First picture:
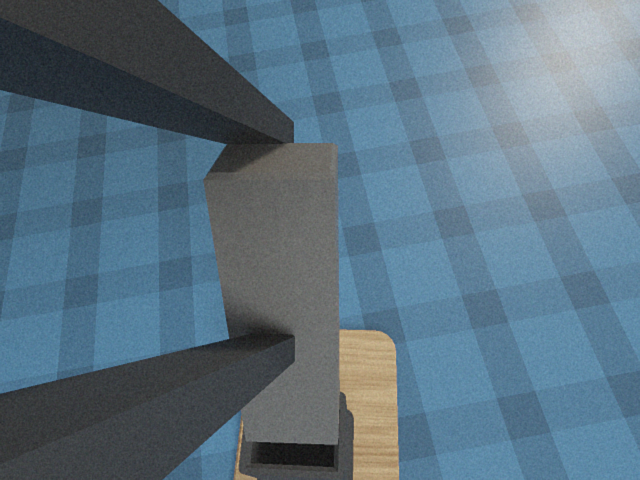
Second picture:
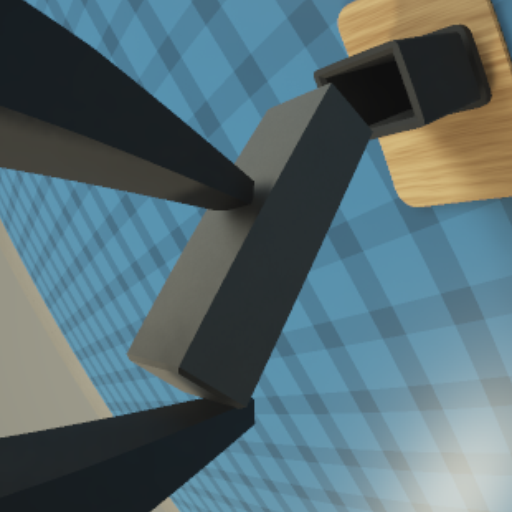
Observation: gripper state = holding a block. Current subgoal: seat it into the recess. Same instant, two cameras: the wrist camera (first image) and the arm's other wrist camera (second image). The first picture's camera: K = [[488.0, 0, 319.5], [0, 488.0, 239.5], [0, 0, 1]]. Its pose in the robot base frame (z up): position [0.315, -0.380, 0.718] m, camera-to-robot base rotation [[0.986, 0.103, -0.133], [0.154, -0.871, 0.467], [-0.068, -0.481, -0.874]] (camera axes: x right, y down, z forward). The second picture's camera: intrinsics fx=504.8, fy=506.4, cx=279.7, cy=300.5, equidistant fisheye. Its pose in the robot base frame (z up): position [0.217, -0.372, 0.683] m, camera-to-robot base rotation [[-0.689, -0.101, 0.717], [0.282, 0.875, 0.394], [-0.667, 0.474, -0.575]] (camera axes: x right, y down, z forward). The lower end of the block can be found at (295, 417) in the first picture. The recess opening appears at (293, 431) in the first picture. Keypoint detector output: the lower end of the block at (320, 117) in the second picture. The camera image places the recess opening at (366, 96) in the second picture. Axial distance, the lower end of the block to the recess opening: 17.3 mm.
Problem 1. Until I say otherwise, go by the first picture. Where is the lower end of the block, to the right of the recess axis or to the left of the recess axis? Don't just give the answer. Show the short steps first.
Tip at (295, 417), recess at (293, 431)
Gap along the axis ≈ 17.3 mm
Pushed straight in, it lands at (302, 427)
Its miss has a component of 8.6 px right
Scale that way ≈ 3.54 px/mm
Offset = 8.6 / 3.54 = 2.4 mm
Answer: Right
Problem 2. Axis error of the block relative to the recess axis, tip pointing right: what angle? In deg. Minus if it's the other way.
-2
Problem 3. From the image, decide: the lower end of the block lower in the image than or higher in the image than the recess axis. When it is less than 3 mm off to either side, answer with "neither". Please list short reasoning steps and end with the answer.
Tip at (295, 417), recess at (293, 431)
Gap along the axis ≈ 17.3 mm
Pushed straight in, it lands at (302, 427)
Its miss has a component of 3.7 px toward the top of the picture
Scale that way ≈ 3.79 px/mm
Offset = 3.7 / 3.79 = 1.0 mm
Answer: neither
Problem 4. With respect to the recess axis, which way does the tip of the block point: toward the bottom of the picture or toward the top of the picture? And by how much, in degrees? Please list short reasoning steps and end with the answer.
Tip at (295, 417)
50 mm back along its center line: (282, 248)
If it were straight, that would be at (260, 367)
The difference has a component of 131.3 px toward the top of the picture
At about 5.25 px/mm, that's 131.3 / 5.25 = 25.0 mm
Its tail end leans asin(25.0 / 50) = 30° that way, so its tip points toward the bottom of the picture
Answer: 30° down
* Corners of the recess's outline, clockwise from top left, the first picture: (256, 398), (335, 401), (333, 466), (249, 462)
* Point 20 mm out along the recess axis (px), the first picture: (284, 420)
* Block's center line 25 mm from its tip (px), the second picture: (277, 196)
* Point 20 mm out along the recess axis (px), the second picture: (318, 112)
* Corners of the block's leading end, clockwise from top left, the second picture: (274, 108), (332, 84), (369, 127), (309, 145)
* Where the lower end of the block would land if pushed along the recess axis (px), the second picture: (360, 102)
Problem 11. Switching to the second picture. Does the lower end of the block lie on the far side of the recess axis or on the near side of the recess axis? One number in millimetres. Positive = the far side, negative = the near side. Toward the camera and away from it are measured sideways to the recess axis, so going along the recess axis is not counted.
+2.4
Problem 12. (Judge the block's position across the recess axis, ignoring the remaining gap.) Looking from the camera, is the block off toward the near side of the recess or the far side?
Far side
